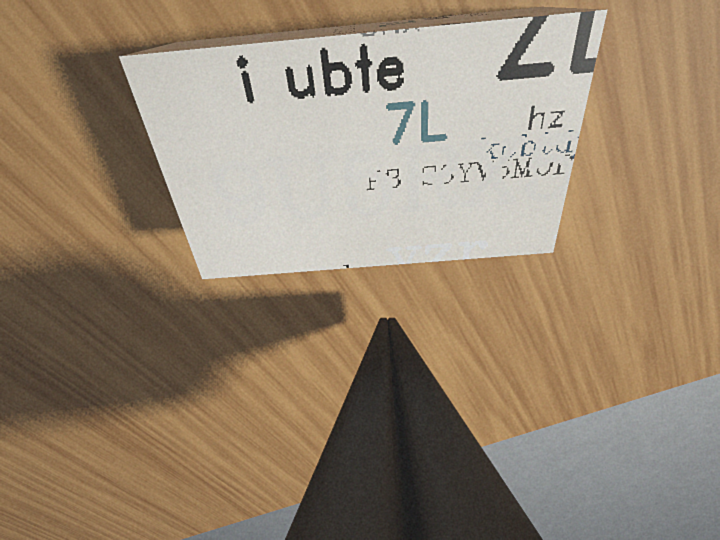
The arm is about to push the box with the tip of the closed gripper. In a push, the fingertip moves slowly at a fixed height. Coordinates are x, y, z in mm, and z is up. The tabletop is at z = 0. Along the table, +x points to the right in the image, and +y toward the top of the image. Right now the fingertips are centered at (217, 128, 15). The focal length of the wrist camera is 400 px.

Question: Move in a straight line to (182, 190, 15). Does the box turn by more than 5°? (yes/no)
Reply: yes

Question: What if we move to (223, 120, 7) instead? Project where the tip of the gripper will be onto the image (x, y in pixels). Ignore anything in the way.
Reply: (400, 331)

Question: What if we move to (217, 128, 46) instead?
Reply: (394, 409)

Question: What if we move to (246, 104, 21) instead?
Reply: (463, 390)

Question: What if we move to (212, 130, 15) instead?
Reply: (372, 327)

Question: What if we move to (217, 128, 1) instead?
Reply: (383, 304)

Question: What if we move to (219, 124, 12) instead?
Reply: (391, 335)
